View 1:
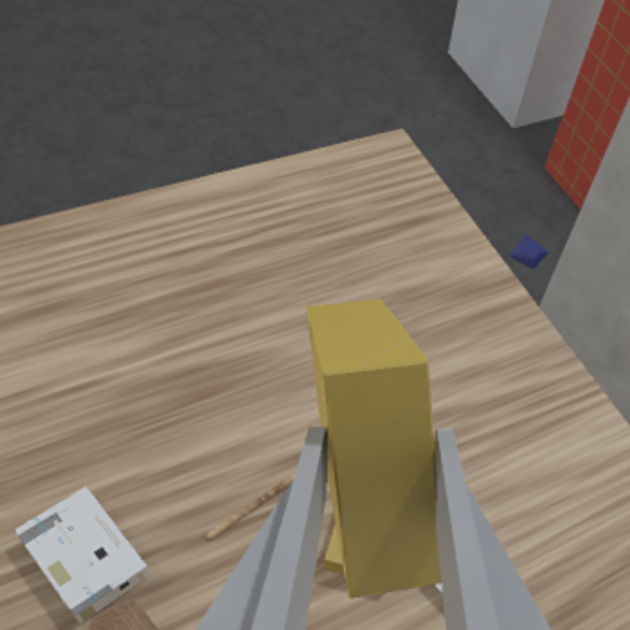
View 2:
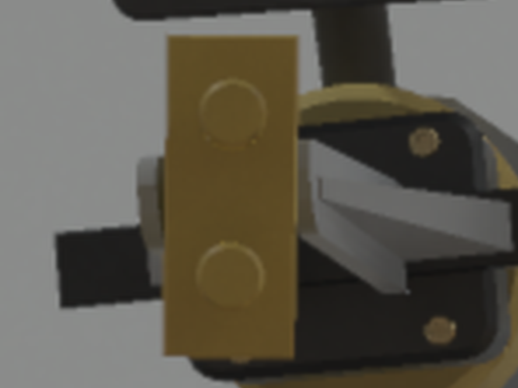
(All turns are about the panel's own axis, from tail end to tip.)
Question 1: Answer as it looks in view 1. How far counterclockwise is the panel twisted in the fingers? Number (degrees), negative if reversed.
+6

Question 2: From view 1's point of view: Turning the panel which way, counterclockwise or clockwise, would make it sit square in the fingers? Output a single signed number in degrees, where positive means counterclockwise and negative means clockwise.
-6

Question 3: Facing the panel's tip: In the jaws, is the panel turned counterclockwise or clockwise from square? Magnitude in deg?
6 deg clockwise

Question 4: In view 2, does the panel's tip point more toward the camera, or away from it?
toward
